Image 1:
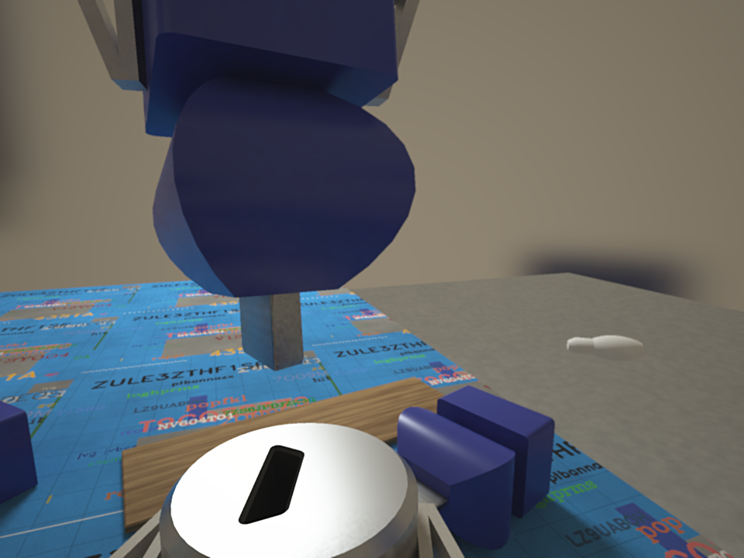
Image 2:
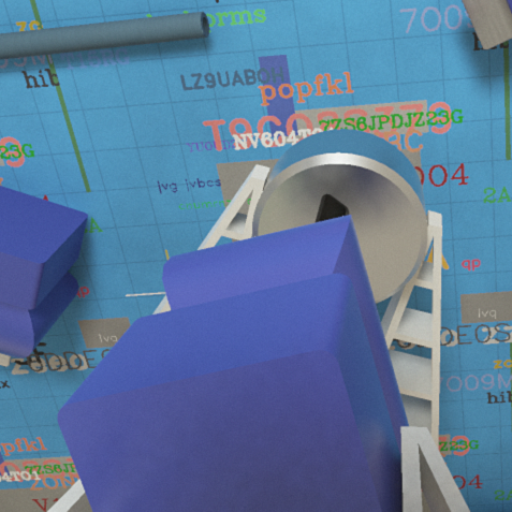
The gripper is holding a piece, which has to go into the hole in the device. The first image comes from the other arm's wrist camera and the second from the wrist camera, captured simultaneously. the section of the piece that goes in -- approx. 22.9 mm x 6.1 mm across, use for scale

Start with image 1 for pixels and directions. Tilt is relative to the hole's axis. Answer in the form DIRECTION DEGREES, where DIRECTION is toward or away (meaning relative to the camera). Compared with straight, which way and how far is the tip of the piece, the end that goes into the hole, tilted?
toward 8

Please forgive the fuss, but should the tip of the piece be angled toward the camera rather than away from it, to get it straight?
No
